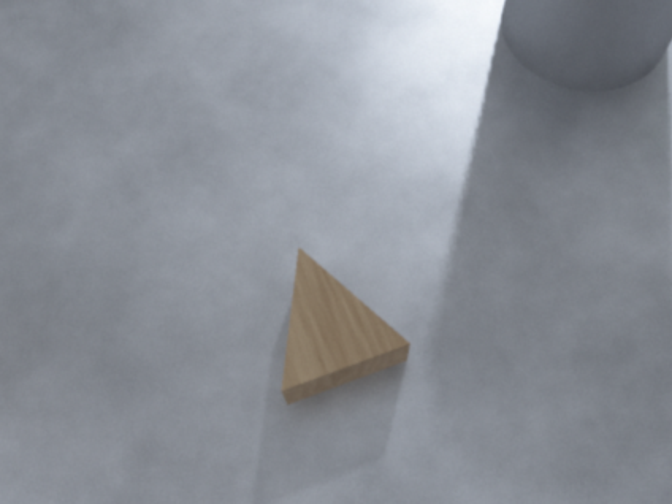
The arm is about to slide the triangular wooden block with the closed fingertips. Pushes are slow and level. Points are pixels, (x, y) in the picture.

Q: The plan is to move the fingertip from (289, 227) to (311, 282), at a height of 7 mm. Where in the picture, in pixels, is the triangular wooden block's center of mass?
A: (331, 334)

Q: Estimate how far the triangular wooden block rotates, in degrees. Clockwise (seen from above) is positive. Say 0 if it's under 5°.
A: 0
